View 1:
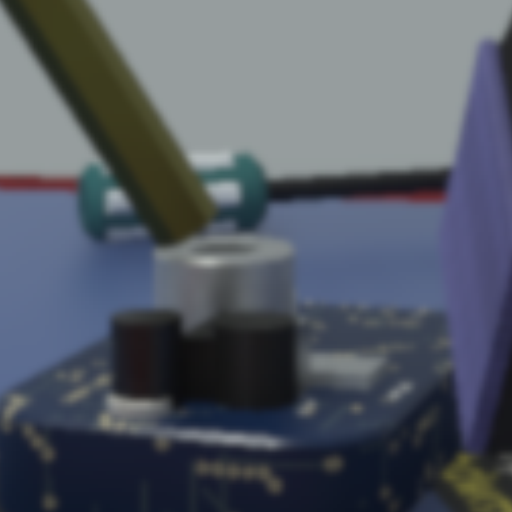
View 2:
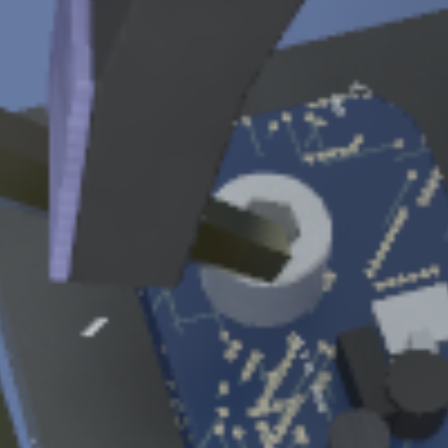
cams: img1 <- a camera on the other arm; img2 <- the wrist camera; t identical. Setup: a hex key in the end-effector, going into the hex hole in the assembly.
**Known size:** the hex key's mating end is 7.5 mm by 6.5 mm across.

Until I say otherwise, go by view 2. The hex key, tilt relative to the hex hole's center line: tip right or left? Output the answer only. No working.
Right

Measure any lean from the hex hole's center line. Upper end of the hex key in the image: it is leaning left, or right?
left

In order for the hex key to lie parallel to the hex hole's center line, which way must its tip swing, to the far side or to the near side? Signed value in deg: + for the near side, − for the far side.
+24.4

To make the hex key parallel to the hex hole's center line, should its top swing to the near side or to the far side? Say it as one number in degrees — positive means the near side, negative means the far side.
-24.4

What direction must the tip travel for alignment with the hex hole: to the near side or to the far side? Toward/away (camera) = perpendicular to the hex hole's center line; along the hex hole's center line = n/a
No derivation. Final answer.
Far side
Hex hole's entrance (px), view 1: [224, 247]
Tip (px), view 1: [191, 232]
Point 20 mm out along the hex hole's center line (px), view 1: [220, 53]
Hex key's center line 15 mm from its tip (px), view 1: [112, 108]
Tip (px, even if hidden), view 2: [262, 252]
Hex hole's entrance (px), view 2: [266, 226]
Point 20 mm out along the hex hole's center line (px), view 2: [274, 126]
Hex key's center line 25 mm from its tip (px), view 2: [178, 222]
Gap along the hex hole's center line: 2.3 mm
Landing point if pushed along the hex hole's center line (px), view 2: [261, 263]
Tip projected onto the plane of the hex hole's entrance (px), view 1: [191, 254]
